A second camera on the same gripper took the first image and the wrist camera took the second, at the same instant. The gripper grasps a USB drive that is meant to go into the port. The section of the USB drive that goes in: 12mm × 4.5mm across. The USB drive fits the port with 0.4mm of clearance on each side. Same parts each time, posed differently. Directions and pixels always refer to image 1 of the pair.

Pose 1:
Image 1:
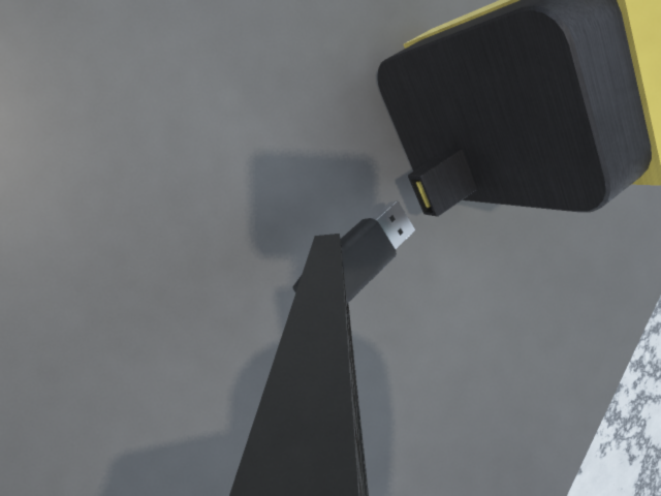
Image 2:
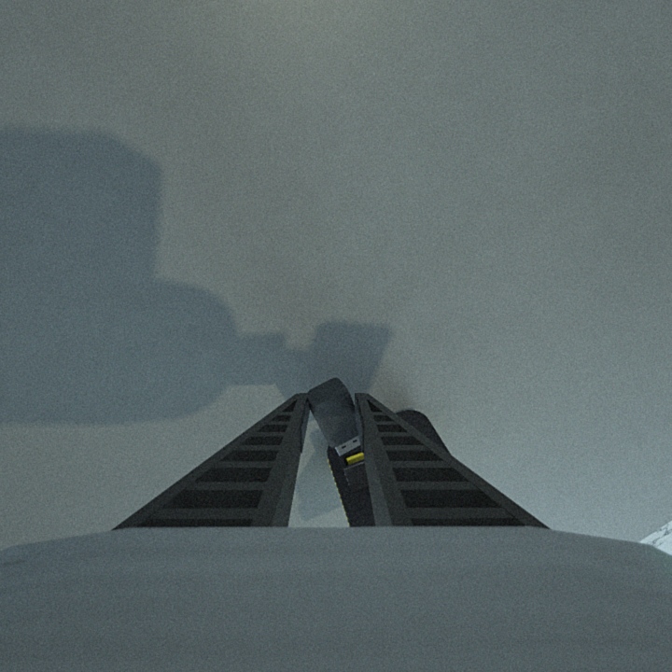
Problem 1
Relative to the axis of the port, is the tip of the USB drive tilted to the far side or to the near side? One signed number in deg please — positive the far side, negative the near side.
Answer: 9
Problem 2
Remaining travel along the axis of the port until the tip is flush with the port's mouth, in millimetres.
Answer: 9.9 mm

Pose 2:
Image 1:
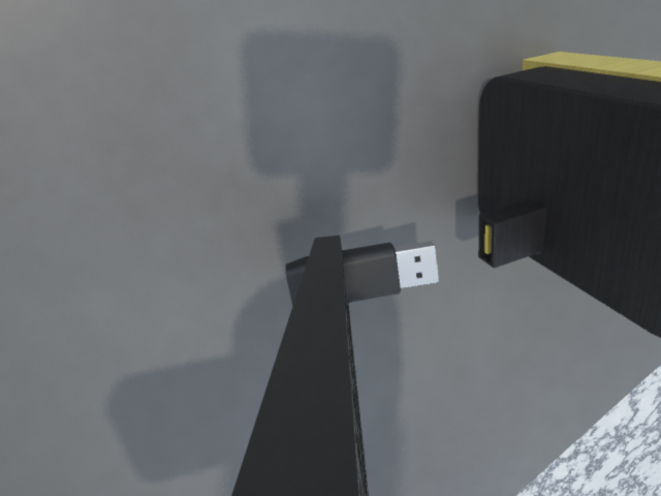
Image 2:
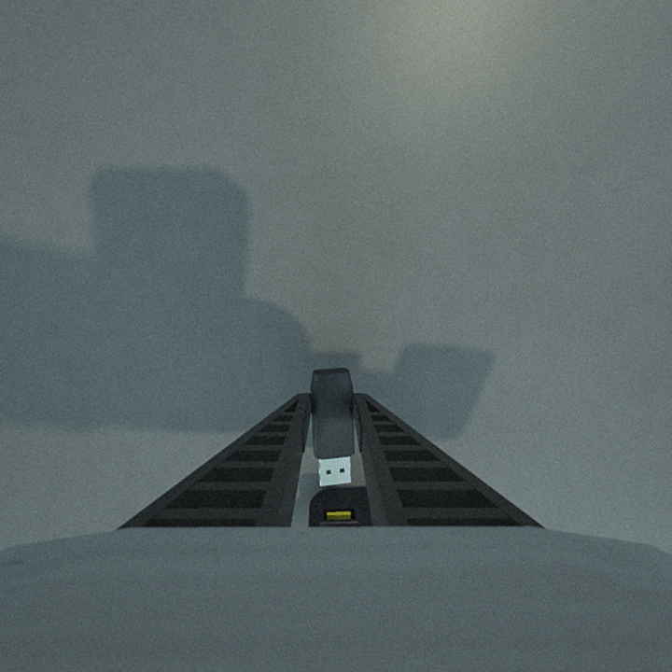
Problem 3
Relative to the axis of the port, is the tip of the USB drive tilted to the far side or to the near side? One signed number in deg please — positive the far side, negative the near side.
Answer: -14
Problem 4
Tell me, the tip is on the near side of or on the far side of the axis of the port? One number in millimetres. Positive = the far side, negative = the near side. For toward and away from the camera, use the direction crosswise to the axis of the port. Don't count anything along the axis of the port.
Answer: 1.3
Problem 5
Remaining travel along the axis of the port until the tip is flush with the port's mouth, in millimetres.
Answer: 17.5 mm

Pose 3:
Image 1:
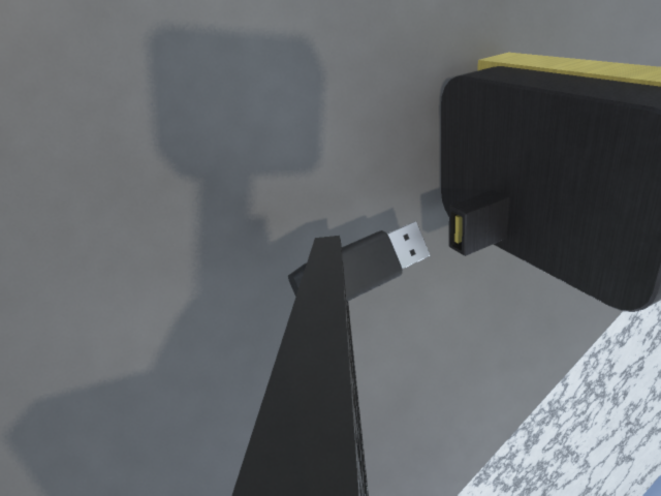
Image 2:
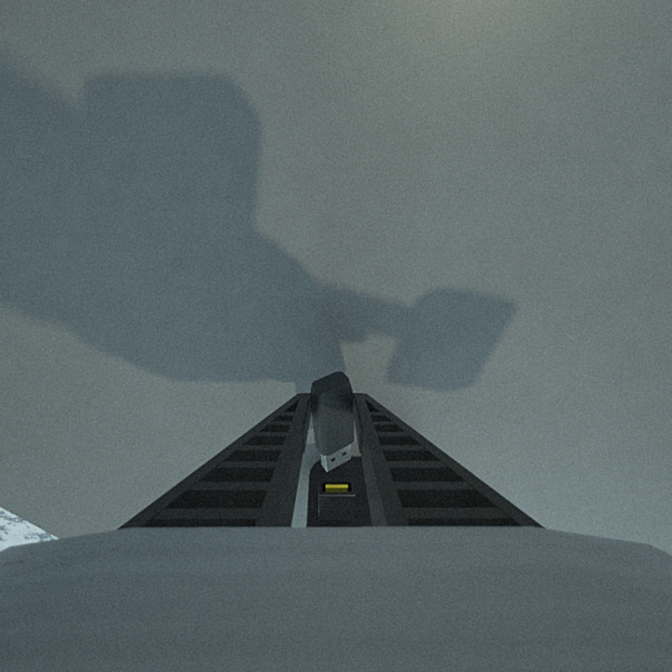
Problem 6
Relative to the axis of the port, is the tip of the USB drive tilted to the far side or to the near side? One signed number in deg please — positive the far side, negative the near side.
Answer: -2
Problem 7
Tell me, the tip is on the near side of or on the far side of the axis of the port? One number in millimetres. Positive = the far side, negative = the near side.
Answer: 3.2
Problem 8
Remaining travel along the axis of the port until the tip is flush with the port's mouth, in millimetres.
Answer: 11.7 mm
